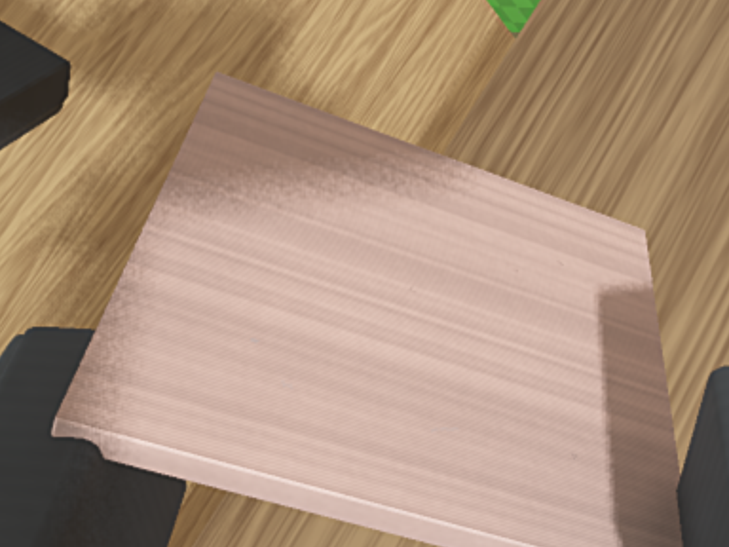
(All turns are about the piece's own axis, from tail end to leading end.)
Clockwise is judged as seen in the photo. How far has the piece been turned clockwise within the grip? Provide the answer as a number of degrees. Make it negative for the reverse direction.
+22
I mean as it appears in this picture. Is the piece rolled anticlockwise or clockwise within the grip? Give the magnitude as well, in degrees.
Clockwise, 22 deg
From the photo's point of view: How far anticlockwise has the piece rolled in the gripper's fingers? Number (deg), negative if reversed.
-22
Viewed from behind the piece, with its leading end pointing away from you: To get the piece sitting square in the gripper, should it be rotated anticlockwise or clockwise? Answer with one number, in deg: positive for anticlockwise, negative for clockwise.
+22
